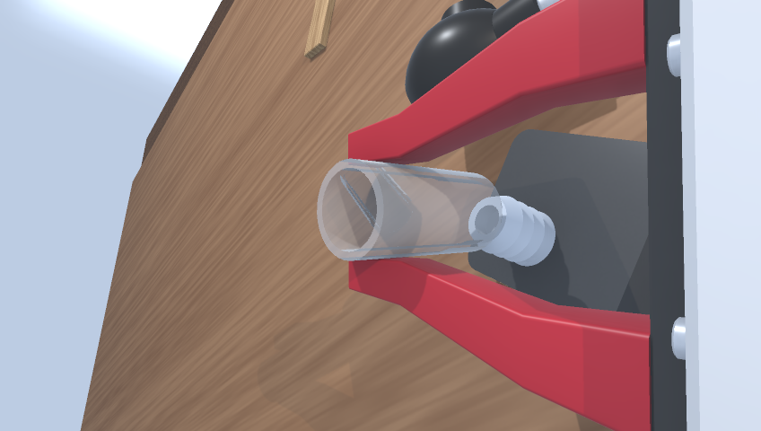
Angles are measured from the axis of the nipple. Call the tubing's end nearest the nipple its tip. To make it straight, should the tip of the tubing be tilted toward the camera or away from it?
The tip should be tilted 13° toward the camera.
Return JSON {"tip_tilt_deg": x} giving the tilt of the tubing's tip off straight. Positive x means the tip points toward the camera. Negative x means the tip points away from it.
{"tip_tilt_deg": -13}
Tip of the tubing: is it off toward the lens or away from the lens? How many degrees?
Away from the lens, 13°
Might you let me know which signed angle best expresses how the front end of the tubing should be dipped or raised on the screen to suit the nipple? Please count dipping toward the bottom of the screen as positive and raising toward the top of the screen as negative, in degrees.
+13°
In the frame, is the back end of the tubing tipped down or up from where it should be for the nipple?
down
